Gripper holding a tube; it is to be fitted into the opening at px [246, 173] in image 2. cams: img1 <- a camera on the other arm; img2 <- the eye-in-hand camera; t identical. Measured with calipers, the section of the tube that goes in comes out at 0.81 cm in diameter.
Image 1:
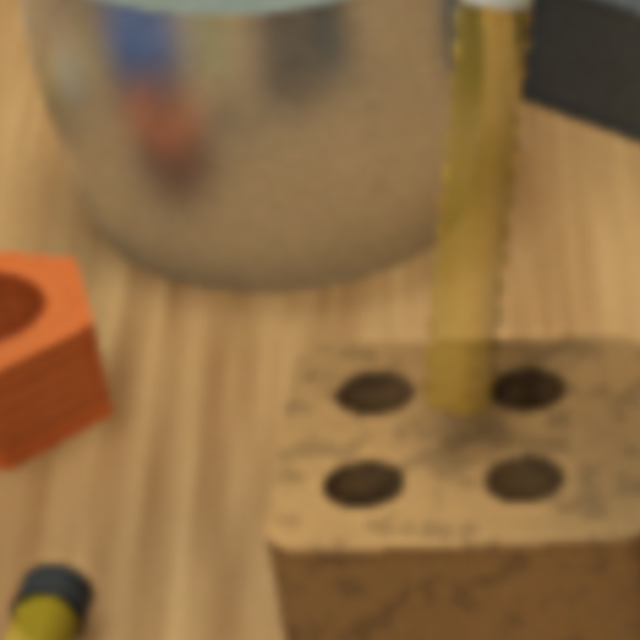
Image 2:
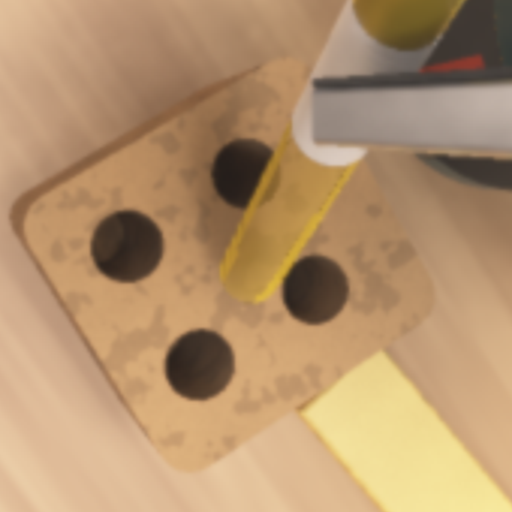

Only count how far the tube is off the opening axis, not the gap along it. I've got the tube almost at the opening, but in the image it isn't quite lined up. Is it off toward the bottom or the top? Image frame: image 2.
bottom
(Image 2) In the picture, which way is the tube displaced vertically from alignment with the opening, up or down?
Down
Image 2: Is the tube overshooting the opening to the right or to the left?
left
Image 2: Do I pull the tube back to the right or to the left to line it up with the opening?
right
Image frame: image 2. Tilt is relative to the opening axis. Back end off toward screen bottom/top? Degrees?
Toward screen top, 21°
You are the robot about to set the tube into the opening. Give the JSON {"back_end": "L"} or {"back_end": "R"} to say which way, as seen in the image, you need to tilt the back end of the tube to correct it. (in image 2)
{"back_end": "R"}
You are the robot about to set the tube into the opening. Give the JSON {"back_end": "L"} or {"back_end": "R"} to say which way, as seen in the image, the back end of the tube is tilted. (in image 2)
{"back_end": "L"}
